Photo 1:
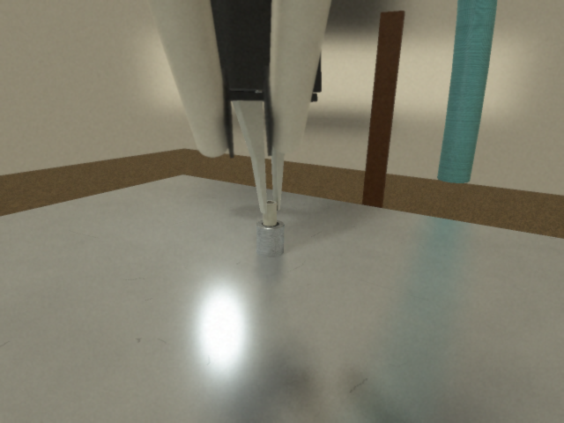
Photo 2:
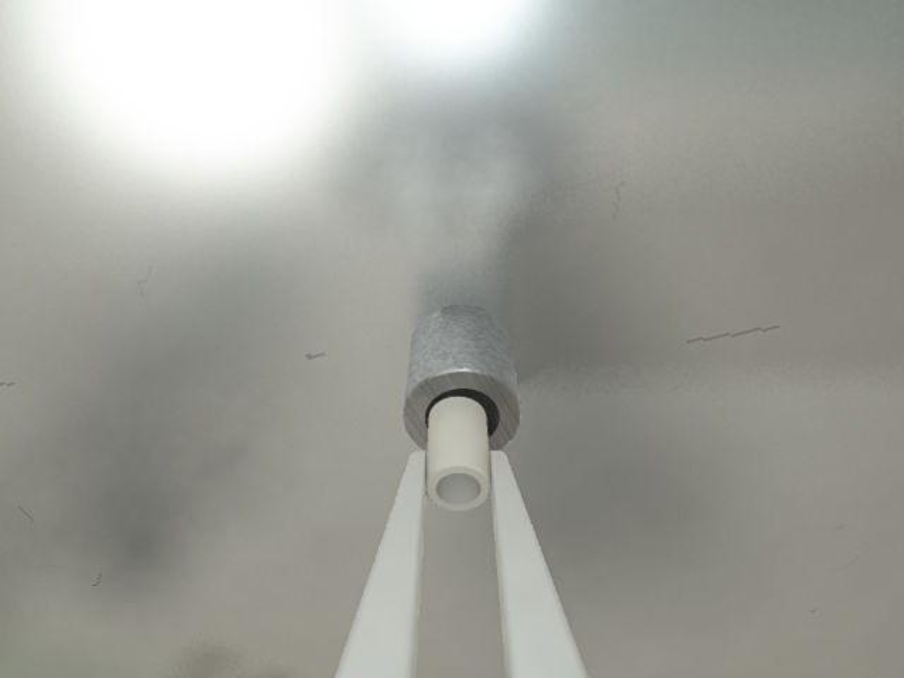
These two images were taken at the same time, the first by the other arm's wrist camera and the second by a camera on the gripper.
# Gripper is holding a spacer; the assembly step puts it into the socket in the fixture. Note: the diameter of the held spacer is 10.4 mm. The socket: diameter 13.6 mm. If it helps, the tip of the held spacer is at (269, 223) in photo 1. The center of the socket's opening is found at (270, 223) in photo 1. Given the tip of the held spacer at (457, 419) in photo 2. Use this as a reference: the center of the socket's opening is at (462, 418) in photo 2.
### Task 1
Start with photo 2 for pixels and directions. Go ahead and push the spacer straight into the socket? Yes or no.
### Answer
Yes. It's lined up and straight, so slide it straight in.
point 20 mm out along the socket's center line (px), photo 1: (270, 198)
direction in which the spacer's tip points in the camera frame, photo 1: [-0.03, 0.95, 0.31]
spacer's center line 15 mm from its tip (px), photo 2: (458, 480)
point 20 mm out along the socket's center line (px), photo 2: (464, 502)
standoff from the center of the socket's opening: 0.2 mm
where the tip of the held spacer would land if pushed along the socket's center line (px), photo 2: (457, 418)
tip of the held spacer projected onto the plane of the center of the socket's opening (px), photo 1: (269, 223)
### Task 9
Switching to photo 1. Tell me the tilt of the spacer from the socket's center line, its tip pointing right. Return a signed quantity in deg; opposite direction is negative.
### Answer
0
